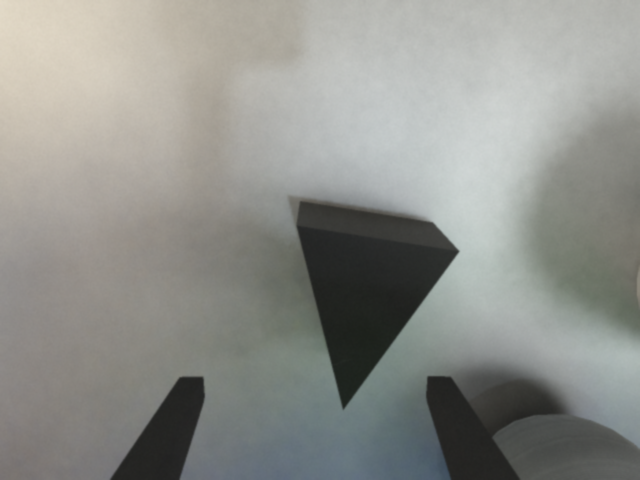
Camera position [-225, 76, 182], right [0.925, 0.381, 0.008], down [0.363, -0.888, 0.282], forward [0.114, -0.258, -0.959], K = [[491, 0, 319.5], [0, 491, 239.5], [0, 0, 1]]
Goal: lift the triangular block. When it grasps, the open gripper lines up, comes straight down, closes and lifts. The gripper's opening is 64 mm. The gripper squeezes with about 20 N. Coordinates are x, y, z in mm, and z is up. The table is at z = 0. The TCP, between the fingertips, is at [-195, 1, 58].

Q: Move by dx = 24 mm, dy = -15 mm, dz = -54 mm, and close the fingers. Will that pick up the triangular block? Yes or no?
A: Yes
